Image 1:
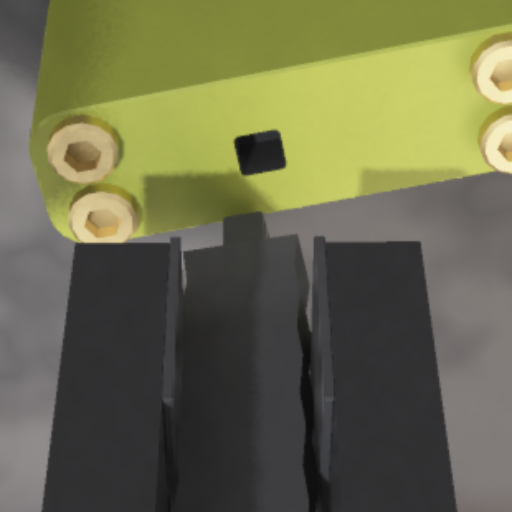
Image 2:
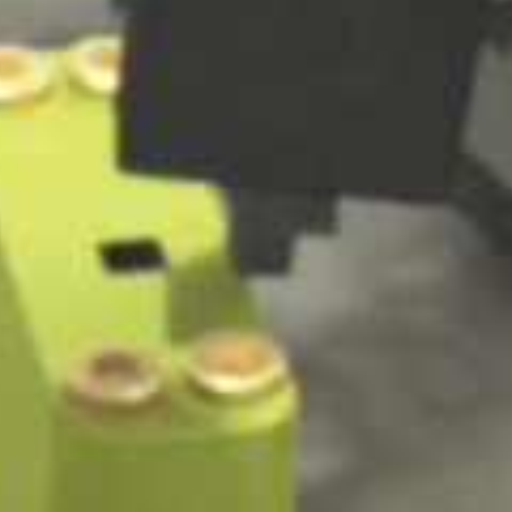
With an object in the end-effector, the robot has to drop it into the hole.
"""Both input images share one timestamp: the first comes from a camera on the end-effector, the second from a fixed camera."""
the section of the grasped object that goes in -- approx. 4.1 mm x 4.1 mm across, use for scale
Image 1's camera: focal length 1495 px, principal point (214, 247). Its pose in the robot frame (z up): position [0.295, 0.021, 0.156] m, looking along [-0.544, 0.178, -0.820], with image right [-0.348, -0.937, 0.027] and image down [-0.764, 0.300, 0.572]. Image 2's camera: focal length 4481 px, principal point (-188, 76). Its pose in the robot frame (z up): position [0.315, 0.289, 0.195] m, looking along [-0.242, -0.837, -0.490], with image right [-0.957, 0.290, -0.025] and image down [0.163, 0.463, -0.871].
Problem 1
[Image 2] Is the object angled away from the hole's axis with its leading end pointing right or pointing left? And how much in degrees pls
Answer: 7° left
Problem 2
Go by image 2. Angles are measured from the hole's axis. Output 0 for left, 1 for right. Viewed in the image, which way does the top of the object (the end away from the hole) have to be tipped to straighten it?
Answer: 0
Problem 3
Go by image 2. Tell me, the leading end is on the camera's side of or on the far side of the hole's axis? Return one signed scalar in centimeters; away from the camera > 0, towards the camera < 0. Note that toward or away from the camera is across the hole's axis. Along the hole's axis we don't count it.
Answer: -0.1
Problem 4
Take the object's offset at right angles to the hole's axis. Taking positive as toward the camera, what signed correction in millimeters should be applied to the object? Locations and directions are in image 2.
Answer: -1 mm
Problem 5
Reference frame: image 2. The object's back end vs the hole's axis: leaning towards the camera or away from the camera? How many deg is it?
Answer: 2° towards
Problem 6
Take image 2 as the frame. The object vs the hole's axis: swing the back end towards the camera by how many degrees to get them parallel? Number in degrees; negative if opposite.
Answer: -2
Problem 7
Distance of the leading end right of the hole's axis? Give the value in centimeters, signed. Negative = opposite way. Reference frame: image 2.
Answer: 0.9
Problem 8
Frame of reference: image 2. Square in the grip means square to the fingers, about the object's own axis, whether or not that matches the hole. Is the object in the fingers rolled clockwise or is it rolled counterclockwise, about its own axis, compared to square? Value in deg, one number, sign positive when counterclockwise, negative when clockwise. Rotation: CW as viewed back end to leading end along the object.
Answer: 11
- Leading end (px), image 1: (246, 228)
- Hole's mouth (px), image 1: (260, 152)
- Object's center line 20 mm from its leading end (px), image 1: (247, 372)
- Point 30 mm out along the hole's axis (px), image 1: (279, 344)
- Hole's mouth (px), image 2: (132, 256)
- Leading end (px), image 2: (256, 261)
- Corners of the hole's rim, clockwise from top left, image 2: (93, 241), (158, 235), (172, 270), (106, 276)
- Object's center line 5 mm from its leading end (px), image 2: (267, 201)
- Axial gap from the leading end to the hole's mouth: 0.0 cm
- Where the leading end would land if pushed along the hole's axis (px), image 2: (256, 266)
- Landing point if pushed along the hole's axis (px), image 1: (246, 225)
